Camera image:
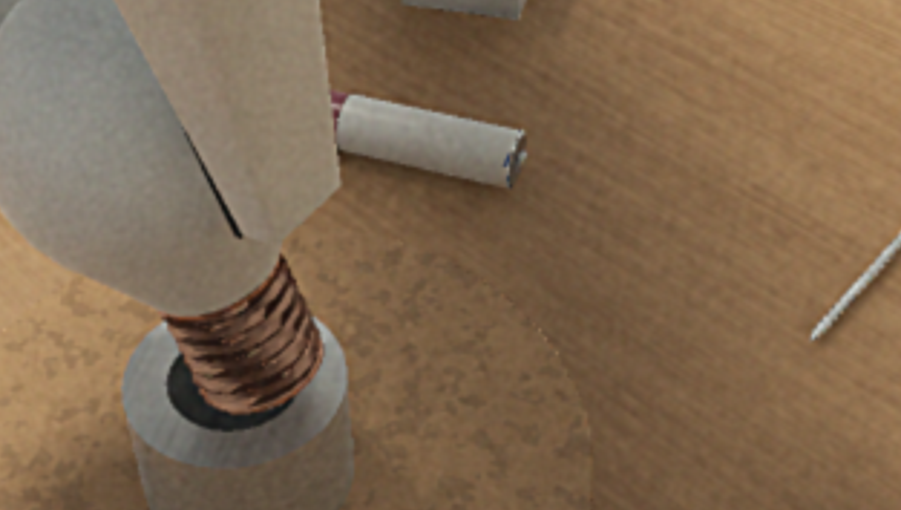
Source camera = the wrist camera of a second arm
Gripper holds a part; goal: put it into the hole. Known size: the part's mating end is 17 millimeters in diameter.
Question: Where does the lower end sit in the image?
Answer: (264, 369)
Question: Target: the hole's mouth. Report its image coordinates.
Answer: (234, 378)
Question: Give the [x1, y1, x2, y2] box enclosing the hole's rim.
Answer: [166, 328, 301, 431]
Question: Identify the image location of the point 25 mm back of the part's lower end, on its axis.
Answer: (187, 215)
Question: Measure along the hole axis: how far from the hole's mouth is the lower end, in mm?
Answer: 4.7 mm
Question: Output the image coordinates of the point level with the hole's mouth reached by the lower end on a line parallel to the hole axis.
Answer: (267, 393)
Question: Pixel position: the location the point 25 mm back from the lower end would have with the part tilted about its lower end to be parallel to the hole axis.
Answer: (244, 223)
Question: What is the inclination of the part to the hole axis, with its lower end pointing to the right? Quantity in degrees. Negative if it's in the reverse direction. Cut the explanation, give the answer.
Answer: 15
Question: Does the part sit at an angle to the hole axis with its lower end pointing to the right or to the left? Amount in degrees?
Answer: 15° right
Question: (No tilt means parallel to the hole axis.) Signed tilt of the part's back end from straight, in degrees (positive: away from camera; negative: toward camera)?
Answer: +9°
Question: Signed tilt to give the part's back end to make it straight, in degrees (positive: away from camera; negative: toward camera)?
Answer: -9°
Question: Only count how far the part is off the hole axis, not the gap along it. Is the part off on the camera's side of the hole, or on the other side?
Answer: the camera's side
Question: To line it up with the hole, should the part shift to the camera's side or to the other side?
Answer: the other side
